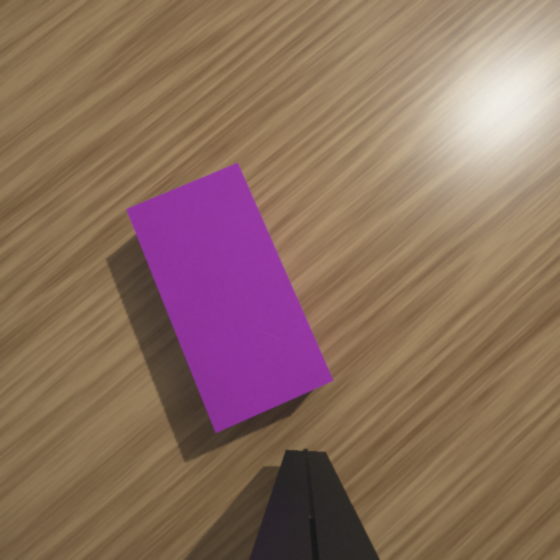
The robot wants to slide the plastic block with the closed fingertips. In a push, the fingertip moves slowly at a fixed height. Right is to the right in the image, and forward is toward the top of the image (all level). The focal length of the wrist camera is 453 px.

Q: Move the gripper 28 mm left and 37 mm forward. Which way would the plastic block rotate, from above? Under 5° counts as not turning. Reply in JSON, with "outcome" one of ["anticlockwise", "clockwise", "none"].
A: {"outcome": "clockwise"}

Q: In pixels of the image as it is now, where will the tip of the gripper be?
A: (227, 363)

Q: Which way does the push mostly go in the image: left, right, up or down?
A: up

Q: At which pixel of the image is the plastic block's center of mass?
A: (231, 295)

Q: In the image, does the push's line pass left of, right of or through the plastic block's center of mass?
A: Left of it
